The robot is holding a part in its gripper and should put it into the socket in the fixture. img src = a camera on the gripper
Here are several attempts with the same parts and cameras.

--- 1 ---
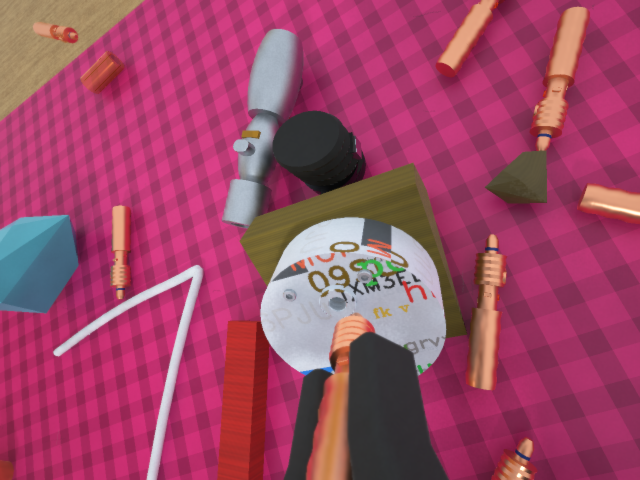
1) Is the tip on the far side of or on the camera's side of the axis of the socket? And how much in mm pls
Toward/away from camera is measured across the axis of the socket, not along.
5.4 mm to the camera's side
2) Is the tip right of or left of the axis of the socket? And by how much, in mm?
6.5 mm right
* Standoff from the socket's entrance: 9.6 mm

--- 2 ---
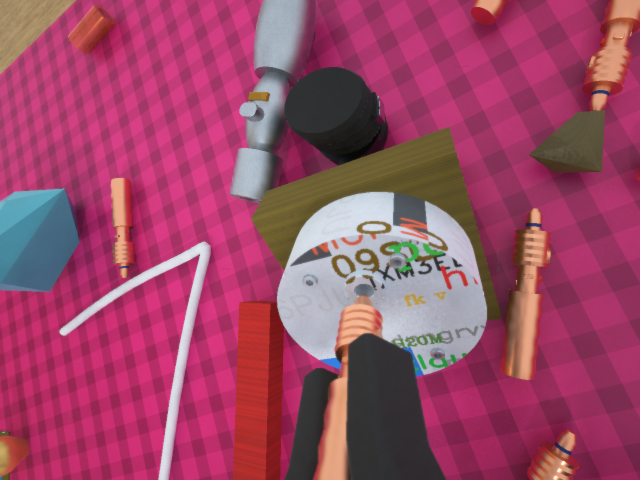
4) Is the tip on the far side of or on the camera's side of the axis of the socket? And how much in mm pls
0.0 mm
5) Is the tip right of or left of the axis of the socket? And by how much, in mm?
0.0 mm
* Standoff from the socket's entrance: 2.3 mm
